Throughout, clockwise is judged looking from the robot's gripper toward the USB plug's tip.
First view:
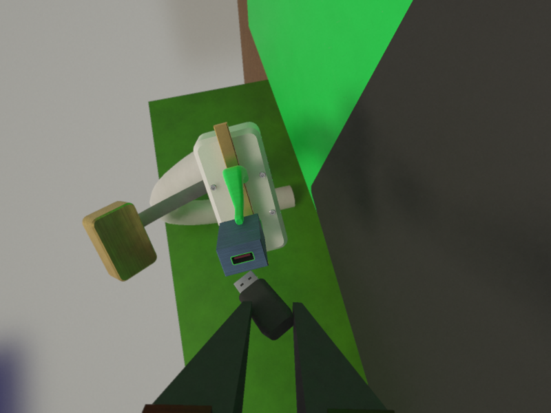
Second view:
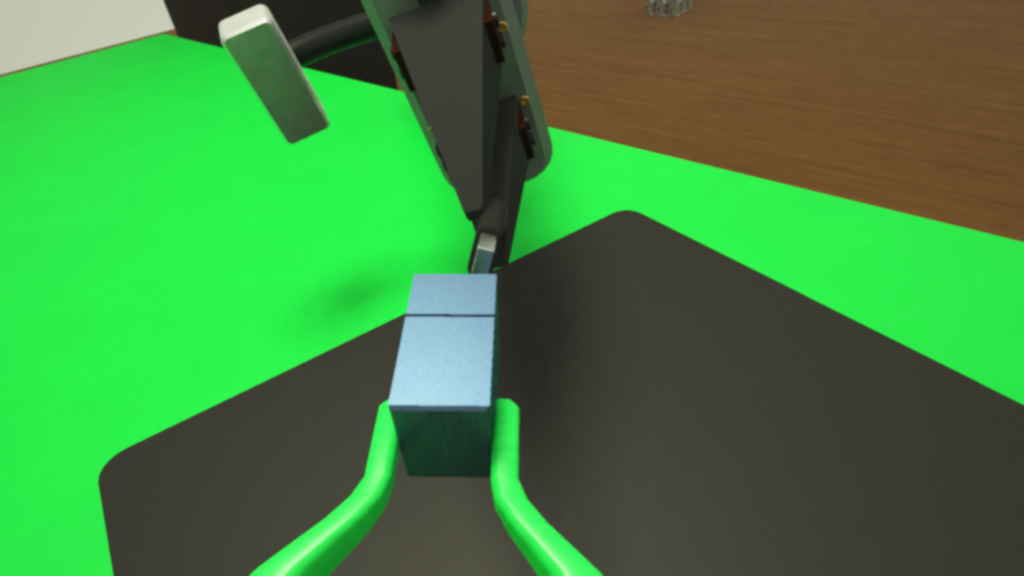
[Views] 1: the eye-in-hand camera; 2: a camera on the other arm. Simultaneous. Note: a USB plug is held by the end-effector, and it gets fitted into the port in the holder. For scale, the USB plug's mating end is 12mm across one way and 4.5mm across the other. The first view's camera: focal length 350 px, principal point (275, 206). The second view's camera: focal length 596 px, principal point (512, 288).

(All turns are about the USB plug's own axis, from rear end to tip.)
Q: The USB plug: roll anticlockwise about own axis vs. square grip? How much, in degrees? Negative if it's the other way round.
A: 32
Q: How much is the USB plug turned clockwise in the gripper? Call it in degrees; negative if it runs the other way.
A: -32
